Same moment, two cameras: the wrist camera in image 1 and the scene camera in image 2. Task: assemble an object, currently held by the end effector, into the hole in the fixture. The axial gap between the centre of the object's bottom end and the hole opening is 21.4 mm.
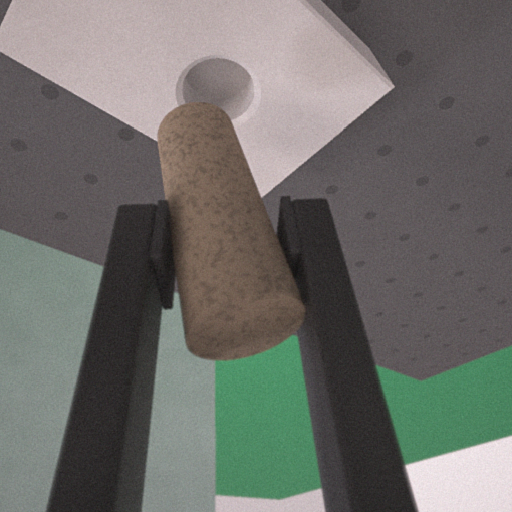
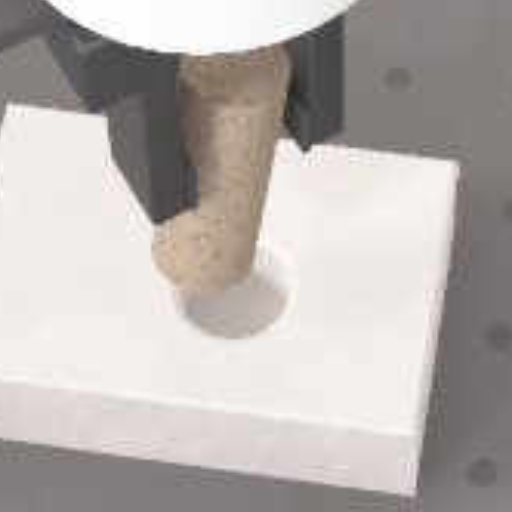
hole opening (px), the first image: (218, 95)
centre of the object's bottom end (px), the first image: (196, 135)
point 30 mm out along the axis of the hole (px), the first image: (219, 154)
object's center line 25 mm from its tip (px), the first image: (211, 195)
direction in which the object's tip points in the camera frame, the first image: [-0.25, -0.65, 0.72]
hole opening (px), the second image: (234, 284)
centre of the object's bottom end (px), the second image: (203, 249)
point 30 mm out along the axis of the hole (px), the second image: (229, 213)
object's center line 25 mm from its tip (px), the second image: (216, 176)
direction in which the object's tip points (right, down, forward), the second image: [-0.17, 0.73, 0.66]
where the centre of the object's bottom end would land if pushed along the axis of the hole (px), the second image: (208, 299)
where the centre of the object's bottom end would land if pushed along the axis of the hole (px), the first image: (198, 96)
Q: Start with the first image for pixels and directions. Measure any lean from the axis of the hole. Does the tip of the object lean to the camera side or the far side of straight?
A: It leans to the far side, by 2°.
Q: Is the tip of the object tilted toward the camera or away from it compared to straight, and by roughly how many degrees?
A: Away from the camera, 2°
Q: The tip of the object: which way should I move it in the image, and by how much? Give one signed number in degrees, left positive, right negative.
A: -10°
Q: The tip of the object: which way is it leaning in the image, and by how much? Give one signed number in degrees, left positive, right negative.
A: 10°
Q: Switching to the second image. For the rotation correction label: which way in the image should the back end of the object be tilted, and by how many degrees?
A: Left, 9°
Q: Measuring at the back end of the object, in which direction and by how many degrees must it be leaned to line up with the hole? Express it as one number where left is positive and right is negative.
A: +9°
